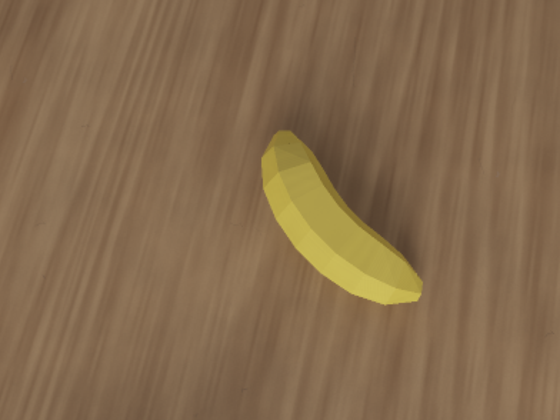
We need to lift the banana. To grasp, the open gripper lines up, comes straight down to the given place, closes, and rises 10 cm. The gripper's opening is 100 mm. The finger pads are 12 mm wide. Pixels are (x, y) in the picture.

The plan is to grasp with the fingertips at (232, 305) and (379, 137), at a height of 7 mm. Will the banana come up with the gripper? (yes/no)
yes
